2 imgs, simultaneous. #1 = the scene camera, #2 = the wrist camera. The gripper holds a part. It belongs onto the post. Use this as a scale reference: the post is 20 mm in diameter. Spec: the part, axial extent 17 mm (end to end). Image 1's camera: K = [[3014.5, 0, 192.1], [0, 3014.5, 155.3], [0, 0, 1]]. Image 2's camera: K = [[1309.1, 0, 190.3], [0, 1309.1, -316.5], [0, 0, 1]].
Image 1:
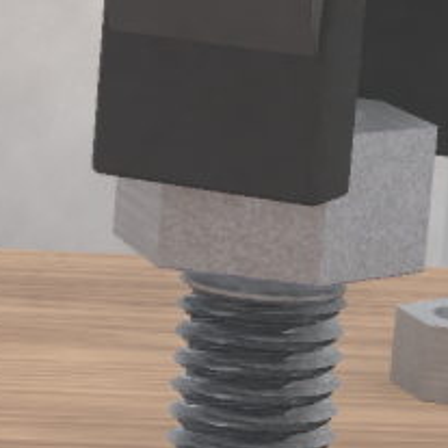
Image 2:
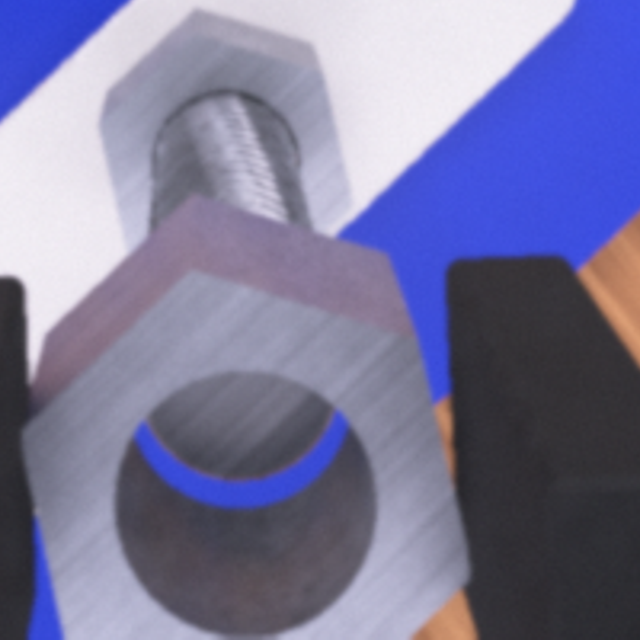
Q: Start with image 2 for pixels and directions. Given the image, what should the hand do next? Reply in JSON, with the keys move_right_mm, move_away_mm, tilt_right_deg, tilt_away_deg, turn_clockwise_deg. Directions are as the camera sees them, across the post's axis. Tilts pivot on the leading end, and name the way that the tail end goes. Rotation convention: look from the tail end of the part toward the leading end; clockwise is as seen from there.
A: {"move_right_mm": 0.0, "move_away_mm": 0.0, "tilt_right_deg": 0, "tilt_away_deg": 0, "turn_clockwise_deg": 0}
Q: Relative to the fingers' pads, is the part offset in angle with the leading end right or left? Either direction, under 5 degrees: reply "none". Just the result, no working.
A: none
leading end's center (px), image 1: [266, 253]
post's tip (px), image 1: [264, 274]
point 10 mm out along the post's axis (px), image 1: [272, 189]
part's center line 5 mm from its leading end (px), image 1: [270, 211]
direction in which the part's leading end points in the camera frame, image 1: [-0.08, 0.98, 0.16]
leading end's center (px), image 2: [239, 392]
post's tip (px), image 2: [238, 379]
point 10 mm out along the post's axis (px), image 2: [241, 438]
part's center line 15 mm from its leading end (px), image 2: [244, 489]
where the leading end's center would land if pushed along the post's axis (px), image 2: [238, 379]
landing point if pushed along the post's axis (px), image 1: [264, 274]
